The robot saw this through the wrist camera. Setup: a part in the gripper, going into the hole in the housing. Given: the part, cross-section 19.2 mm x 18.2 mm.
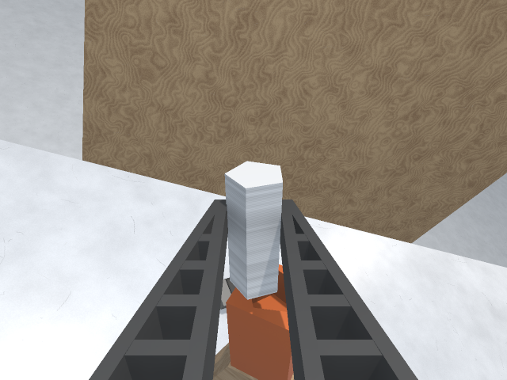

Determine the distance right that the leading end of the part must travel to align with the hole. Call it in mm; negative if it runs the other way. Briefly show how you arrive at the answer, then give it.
Tip at (255, 280), hole at (272, 289)
Gap along the axis ≈ 9.2 mm
Pushed straight in, it lands at (255, 295)
Its miss has a component of 17.2 px left
Scale that way ≈ 2.43 px/mm
Offset = 17.2 / 2.43 = 7.1 mm
Answer: 7.1
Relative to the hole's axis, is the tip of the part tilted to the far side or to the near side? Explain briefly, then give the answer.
If it were straight, the part would be seen about 38° from end-on
It's seen about 45° from end-on
Its tail end leans 45 - 38 = 7° to the far side, so its tip points to the near side
Answer: Near side
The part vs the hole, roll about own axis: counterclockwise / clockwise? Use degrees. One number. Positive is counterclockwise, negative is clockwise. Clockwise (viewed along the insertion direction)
26
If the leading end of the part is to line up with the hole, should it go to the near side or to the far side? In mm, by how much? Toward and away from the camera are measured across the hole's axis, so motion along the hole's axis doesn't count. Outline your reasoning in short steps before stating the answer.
Tip at (255, 280), hole at (272, 289)
Gap along the axis ≈ 9.2 mm
Pushed straight in, it lands at (255, 295)
Its miss has a component of 5.9 px to the near side
Scale that way ≈ 2.04 px/mm
Offset = 5.9 / 2.04 = 2.9 mm
Answer: 2.9 mm to the far side
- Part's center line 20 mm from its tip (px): (255, 240)
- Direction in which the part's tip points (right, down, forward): [0.00, 0.87, 0.50]
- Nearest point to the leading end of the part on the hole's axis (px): (273, 275)
